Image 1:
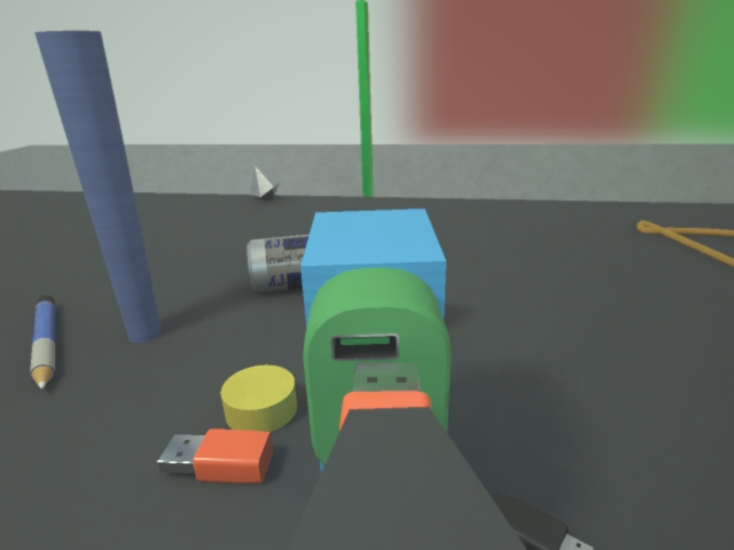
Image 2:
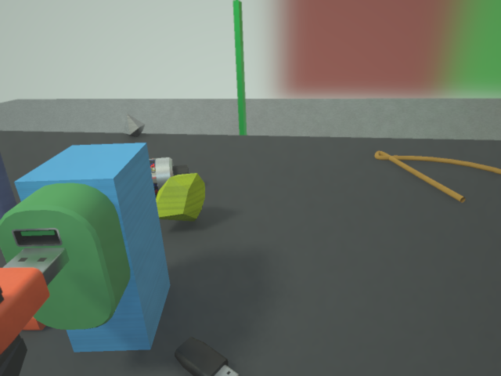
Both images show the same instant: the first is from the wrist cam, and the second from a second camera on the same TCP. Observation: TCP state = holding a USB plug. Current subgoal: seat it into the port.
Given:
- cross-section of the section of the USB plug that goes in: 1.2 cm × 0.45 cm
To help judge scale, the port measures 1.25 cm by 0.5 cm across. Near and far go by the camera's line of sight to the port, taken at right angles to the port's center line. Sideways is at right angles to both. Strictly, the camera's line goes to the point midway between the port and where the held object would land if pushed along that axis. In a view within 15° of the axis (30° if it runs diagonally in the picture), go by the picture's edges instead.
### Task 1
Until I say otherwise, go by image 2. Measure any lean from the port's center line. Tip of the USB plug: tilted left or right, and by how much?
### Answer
Right by 1.9°
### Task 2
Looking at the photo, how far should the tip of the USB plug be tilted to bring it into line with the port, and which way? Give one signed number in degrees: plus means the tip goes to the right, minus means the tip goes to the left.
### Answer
-1.9°
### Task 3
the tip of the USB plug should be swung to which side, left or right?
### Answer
left
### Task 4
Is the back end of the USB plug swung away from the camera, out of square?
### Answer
Yes
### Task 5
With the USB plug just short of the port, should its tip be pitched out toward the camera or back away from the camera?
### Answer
Back away from the camera
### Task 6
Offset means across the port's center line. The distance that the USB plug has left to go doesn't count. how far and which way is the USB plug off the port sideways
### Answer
5.2 mm right
